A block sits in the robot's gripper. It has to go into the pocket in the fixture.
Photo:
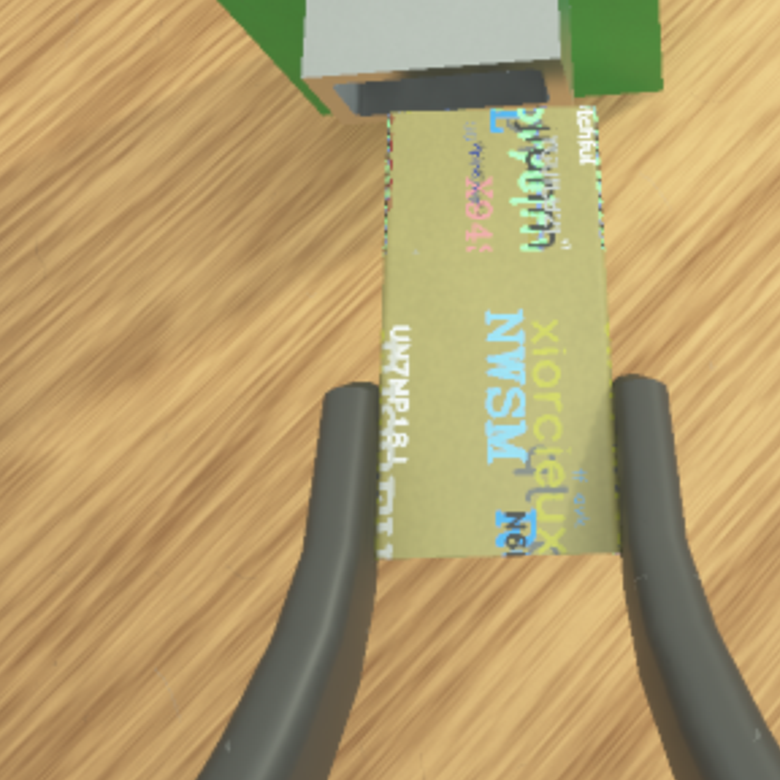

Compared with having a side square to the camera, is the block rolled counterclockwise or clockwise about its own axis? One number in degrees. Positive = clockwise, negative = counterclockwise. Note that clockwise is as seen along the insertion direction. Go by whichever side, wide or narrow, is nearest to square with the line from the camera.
-2
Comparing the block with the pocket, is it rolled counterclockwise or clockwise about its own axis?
Clockwise
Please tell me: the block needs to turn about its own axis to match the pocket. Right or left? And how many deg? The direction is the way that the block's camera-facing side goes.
Left, 7°
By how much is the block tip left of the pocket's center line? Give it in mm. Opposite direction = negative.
-6.2
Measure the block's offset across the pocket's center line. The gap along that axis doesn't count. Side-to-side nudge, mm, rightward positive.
-6.2 mm
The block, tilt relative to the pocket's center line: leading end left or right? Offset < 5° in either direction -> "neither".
neither
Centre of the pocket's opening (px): (443, 93)
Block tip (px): (493, 124)
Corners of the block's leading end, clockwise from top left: (386, 111), (597, 105), (593, 135), (398, 141)
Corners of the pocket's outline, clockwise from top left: (329, 84), (540, 68), (551, 102), (356, 116)
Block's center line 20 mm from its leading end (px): (495, 285)
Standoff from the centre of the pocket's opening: 3.9 mm
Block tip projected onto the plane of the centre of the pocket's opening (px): (493, 95)
